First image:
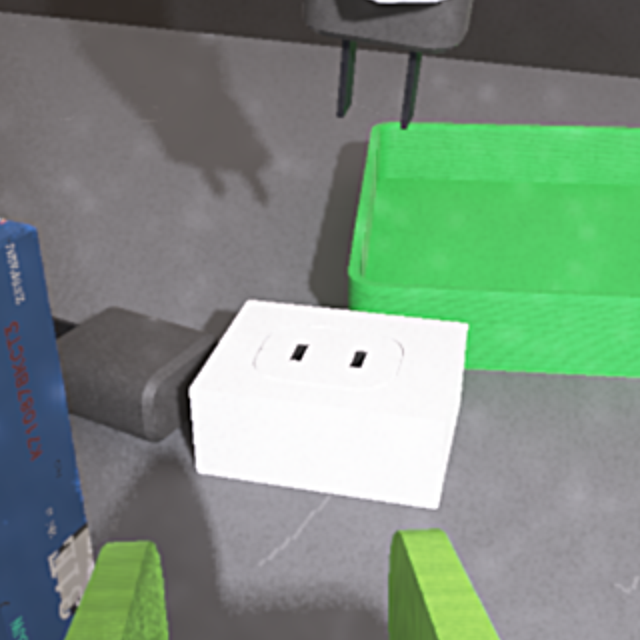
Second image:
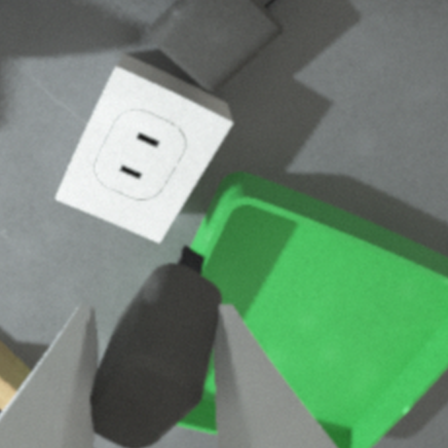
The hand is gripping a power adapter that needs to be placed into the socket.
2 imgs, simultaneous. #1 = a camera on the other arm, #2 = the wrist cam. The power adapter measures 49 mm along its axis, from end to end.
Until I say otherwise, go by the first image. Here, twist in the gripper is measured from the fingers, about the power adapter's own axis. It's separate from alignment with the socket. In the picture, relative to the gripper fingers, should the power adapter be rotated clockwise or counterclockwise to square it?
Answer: It should be rotated counterclockwise.
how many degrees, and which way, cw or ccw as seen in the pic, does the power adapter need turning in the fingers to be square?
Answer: 29° ccw
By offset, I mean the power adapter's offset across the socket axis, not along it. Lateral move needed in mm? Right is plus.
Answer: -8.2 mm
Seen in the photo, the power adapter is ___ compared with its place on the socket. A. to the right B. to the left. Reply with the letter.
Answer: A
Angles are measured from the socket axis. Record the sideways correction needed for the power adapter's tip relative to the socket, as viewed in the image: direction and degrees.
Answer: Right, 4°
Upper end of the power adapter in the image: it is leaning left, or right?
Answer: right
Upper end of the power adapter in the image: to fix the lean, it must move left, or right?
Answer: left
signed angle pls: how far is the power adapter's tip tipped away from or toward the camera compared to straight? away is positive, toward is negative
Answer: +10°
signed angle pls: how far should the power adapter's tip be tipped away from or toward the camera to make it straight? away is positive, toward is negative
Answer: -10°
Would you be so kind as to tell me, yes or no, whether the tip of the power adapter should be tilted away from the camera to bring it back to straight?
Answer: No
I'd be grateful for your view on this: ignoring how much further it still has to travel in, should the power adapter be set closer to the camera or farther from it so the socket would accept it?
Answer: closer
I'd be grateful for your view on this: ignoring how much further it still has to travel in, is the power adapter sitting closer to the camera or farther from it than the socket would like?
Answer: farther
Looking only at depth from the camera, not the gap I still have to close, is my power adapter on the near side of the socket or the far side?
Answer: It's on the far side.
